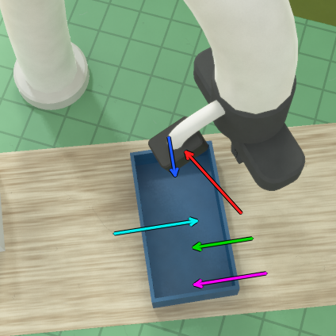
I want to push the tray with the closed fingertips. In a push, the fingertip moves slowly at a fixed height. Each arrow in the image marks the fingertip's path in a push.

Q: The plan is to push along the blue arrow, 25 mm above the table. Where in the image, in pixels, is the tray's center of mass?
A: (182, 224)

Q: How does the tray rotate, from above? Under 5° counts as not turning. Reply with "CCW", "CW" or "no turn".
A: no turn
